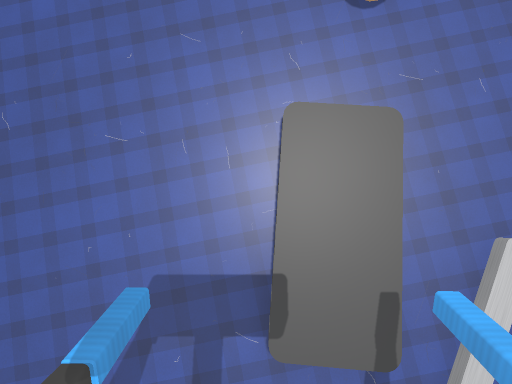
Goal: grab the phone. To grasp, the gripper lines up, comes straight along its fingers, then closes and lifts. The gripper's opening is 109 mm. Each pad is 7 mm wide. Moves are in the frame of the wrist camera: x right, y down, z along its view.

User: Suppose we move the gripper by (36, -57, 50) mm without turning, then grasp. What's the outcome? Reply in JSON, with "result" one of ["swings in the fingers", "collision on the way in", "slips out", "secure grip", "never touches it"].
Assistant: {"result": "secure grip"}

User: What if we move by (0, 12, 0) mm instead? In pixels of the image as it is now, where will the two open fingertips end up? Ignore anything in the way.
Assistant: (150, 329) and (433, 334)

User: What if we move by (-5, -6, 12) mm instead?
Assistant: (148, 273) and (403, 276)

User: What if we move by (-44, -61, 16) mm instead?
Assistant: (66, 149) and (310, 149)

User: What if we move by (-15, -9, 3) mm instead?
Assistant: (116, 271) and (389, 274)

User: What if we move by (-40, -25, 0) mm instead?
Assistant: (48, 234) and (328, 236)

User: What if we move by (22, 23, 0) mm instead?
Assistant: (205, 357) and (490, 362)
